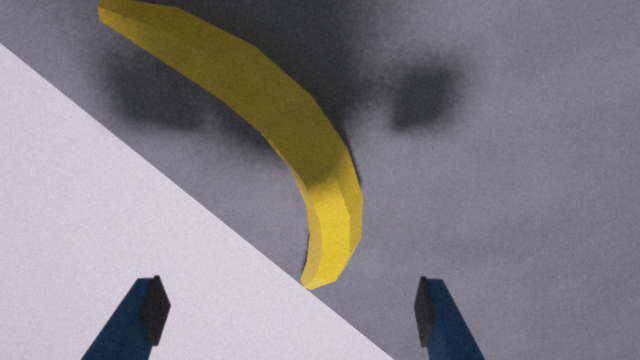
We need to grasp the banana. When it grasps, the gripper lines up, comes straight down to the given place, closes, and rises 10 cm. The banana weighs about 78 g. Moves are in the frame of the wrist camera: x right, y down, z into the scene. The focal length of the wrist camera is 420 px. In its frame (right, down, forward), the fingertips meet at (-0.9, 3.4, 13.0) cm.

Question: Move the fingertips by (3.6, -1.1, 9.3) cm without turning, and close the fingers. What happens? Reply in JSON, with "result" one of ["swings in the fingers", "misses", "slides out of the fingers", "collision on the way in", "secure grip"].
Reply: {"result": "secure grip"}

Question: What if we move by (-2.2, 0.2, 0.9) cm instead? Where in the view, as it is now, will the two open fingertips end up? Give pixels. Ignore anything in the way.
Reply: (108, 289) and (342, 290)

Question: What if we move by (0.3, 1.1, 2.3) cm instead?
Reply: (197, 303) and (411, 303)

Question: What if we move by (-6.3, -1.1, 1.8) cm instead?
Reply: (8, 246) and (227, 247)

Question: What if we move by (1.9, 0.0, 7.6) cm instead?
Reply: (261, 249) and (420, 250)

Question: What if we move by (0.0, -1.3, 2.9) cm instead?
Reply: (194, 235) and (399, 236)
